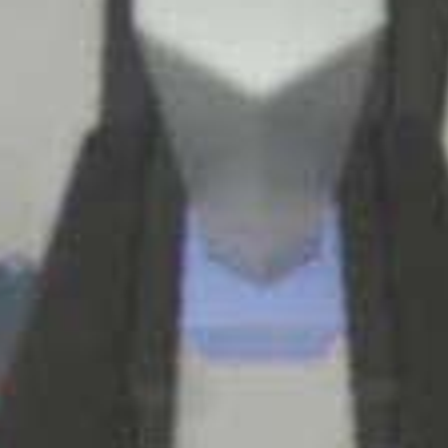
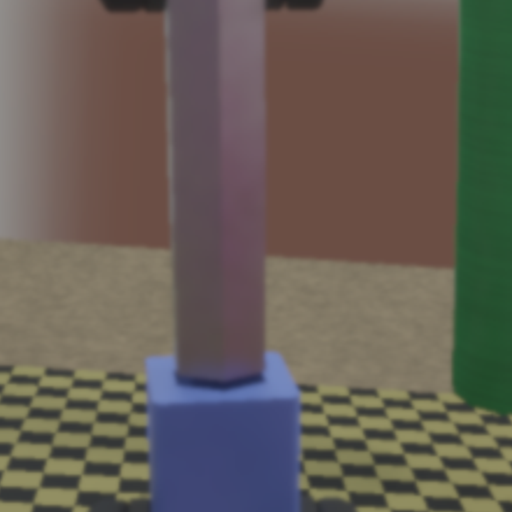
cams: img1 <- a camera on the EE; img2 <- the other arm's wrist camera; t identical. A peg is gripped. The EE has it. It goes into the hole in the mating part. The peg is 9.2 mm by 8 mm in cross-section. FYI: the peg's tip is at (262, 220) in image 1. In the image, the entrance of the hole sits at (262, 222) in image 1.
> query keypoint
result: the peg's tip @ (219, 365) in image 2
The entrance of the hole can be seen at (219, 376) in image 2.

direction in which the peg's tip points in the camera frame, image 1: [-0.01, 0.28, 0.96]
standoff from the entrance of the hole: 1.0 mm
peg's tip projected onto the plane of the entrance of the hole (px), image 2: (219, 376)
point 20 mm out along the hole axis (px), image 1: (261, 189)
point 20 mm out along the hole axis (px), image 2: (216, 157)
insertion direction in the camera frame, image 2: [0.01, 0.96, 0.27]
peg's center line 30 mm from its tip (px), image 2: (214, 27)
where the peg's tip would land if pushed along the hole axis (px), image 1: (262, 222)
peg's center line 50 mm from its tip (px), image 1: (260, 114)
